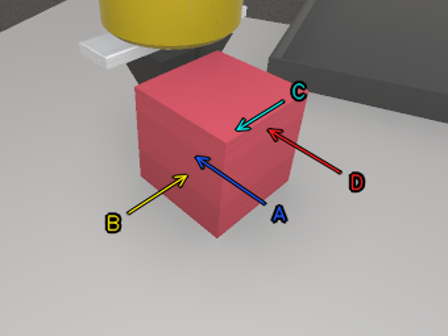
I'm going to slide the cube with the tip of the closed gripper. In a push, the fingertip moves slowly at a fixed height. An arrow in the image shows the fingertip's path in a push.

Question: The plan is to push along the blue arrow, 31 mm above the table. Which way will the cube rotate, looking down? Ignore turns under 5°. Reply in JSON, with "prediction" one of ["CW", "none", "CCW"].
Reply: {"prediction": "CW"}
